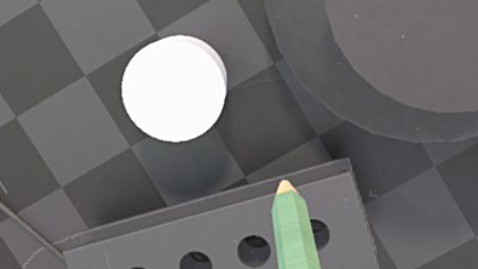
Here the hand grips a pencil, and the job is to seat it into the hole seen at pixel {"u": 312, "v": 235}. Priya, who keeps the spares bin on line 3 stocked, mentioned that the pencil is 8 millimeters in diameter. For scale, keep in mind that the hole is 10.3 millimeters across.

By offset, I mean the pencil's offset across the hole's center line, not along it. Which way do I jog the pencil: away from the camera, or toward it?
away
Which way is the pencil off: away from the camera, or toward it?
toward
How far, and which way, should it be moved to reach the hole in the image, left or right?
9 mm right
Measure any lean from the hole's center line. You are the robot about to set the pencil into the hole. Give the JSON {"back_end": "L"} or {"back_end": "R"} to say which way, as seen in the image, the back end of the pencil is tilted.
{"back_end": "R"}
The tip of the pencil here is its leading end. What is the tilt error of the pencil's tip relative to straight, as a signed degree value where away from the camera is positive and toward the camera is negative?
-4°
